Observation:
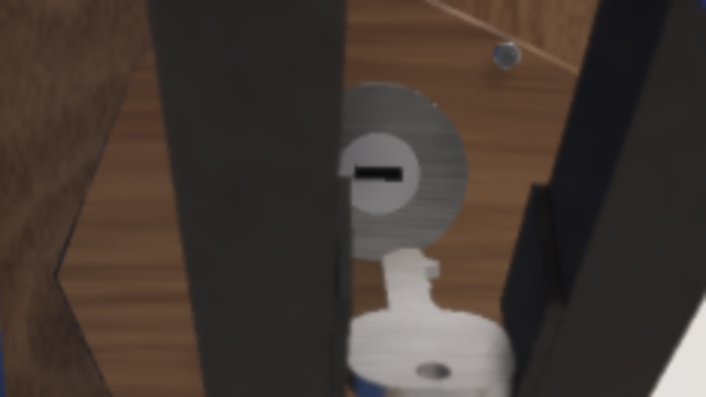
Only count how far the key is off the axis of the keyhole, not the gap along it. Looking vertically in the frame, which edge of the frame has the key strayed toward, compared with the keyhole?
The bottom edge

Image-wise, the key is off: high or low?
Low

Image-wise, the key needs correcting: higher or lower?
Higher

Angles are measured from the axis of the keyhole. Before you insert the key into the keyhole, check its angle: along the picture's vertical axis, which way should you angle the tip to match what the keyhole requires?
Down

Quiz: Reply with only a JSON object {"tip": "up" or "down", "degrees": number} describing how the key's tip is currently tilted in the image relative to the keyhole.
{"tip": "up", "degrees": 12}

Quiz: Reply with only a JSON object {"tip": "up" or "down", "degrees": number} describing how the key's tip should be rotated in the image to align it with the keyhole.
{"tip": "down", "degrees": 12}

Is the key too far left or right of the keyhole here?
right

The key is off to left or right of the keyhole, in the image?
Right

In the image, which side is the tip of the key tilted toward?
Left

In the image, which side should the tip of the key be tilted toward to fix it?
Right
